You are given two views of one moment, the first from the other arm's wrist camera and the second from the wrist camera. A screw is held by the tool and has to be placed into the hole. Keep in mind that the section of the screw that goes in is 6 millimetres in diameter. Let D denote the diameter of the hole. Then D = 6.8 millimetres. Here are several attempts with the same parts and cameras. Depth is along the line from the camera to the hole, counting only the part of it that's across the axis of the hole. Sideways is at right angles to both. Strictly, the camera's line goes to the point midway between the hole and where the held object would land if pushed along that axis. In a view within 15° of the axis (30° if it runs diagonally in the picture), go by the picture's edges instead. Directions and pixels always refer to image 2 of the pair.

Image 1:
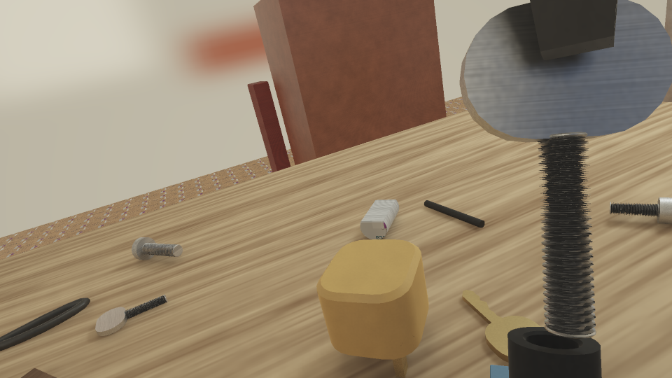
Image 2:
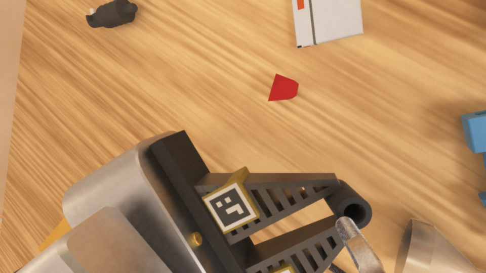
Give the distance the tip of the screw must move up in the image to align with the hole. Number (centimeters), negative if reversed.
0.28
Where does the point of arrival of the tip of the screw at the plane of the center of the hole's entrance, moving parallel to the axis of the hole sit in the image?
(342, 221)
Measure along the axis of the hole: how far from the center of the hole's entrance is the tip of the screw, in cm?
0.27 cm

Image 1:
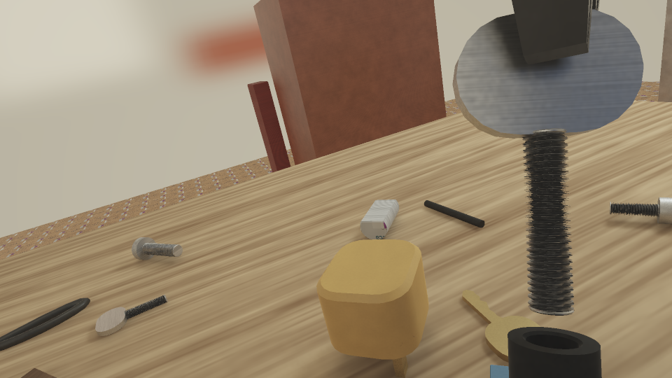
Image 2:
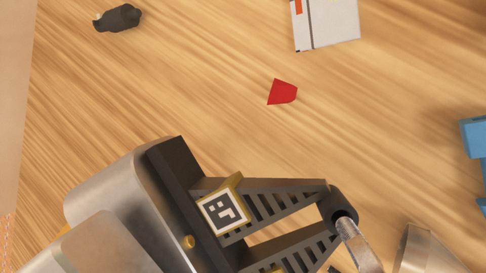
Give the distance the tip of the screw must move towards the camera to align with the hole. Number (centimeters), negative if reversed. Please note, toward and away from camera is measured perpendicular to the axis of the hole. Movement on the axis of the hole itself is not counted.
0.00
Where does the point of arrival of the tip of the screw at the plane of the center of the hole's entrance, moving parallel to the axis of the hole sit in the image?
(341, 219)
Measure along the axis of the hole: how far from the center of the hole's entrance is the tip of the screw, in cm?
0.41 cm

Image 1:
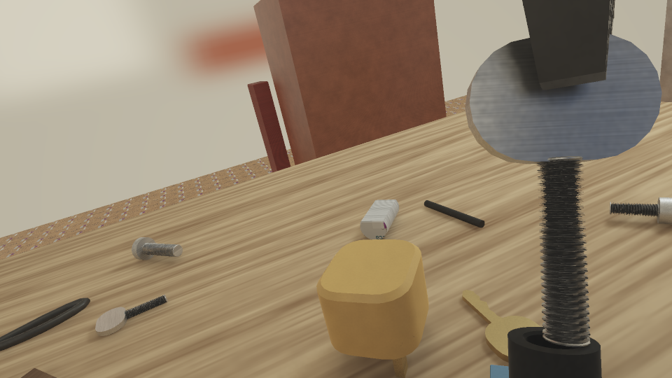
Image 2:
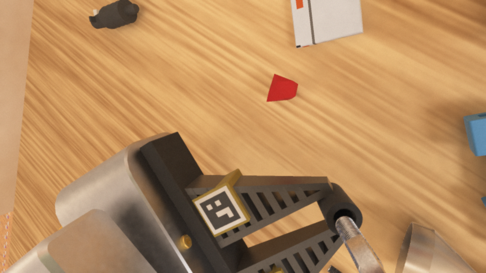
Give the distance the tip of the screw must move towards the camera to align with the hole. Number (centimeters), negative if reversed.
0.15
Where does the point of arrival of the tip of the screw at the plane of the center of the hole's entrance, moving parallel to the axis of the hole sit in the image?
(344, 224)
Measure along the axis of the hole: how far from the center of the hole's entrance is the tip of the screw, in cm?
0.02 cm
